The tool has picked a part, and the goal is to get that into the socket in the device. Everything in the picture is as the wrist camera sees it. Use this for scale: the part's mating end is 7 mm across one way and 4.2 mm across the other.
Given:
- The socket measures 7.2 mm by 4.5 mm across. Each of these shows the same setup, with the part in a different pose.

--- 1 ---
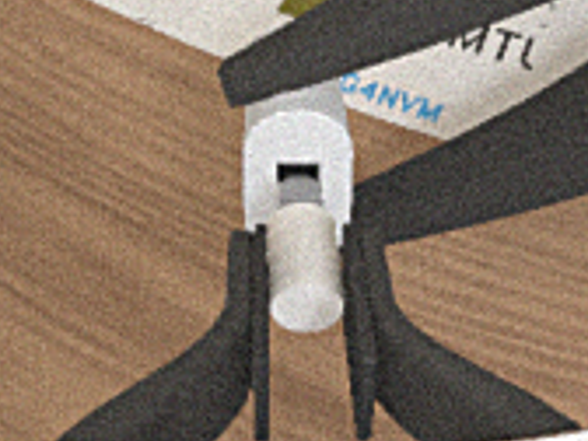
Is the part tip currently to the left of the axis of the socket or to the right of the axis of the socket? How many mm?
0.0 mm

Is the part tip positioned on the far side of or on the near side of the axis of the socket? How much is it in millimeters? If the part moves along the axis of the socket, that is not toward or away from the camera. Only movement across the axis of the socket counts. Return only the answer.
0.0 mm

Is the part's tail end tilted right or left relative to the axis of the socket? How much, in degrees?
0°

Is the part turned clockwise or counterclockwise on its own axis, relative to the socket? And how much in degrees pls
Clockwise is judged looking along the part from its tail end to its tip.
0°

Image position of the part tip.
[299, 181]

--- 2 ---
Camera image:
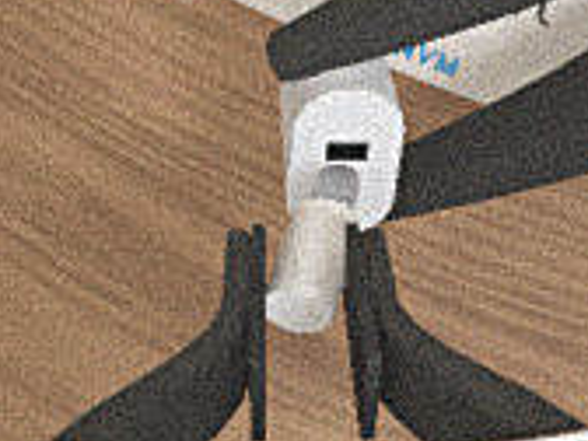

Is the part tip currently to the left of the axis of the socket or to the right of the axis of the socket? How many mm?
Left, 1.3 mm

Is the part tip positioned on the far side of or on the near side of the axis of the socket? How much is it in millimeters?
Far side, 2.0 mm

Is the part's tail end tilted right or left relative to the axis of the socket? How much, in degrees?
Left, 16°

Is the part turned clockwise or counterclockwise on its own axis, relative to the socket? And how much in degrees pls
Counterclockwise, 3°

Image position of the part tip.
[342, 168]

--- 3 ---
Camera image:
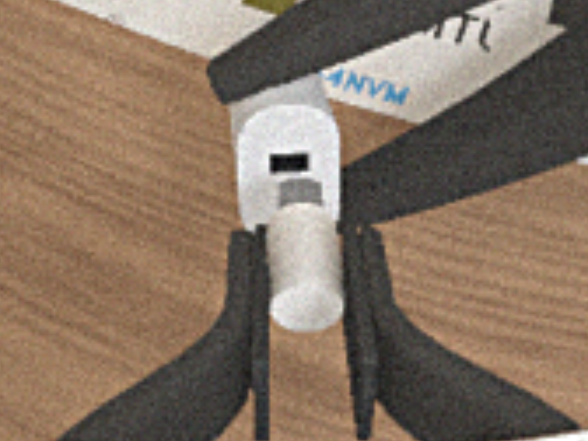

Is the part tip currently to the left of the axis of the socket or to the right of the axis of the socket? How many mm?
Right, 0.9 mm

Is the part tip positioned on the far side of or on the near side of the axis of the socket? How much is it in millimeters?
Near side, 3.4 mm

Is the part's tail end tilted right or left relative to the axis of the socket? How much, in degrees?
Left, 5°

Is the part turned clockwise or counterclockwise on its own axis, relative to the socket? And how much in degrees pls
Clockwise, 1°

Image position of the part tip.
[299, 181]

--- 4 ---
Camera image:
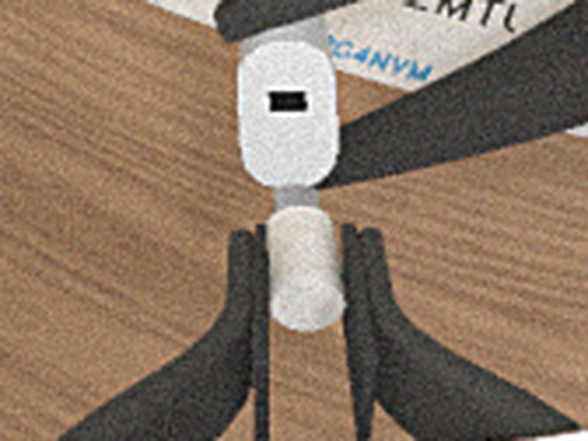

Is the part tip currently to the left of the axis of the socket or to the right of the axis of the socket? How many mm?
Right, 0.4 mm

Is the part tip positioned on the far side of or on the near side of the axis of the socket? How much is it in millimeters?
Far side, 6.7 mm

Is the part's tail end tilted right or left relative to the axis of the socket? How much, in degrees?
Right, 1°

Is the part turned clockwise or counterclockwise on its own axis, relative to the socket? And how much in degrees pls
Clockwise, 2°

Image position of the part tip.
[294, 188]

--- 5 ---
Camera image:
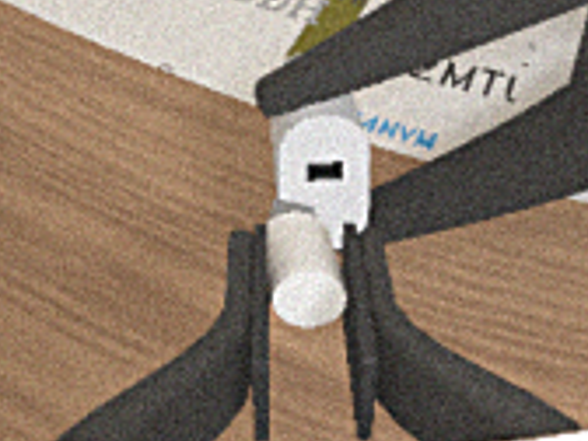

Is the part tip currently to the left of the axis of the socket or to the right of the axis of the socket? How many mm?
Left, 7.6 mm

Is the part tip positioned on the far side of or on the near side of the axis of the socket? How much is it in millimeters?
Near side, 9.5 mm

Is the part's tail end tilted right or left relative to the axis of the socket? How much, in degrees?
Right, 3°

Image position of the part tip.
[288, 205]

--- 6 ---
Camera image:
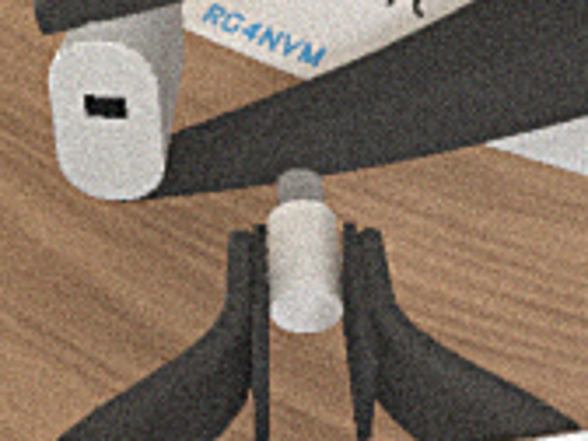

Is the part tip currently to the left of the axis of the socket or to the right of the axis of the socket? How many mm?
Right, 33.3 mm

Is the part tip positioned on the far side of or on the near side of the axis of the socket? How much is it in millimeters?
Far side, 7.3 mm

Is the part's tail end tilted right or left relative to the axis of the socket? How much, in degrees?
0°

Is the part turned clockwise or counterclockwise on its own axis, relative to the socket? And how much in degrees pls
Clockwise, 1°

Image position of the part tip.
[299, 173]

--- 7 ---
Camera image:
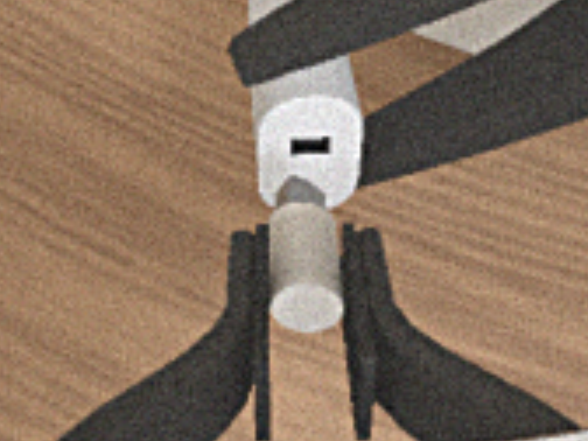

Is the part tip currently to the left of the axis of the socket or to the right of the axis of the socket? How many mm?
Left, 2.9 mm

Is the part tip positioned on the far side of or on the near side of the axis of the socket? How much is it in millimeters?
Near side, 2.9 mm

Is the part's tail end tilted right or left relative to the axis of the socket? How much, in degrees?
Left, 2°

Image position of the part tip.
[299, 181]

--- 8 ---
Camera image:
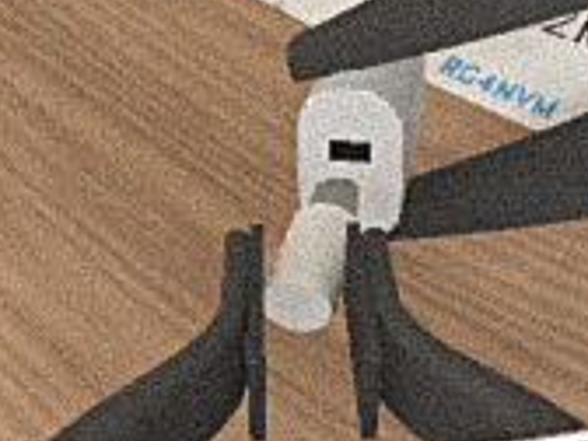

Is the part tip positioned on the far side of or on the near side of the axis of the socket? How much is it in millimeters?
Far side, 2.3 mm

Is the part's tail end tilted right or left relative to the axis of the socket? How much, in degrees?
0°

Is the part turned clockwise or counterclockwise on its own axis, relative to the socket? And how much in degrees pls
0°

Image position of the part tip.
[342, 182]
